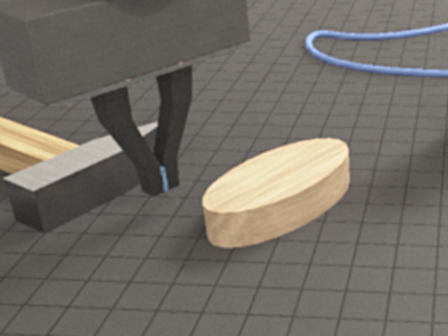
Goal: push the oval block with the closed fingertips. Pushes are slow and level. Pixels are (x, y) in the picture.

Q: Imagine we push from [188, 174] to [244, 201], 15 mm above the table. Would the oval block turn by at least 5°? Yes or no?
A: Yes
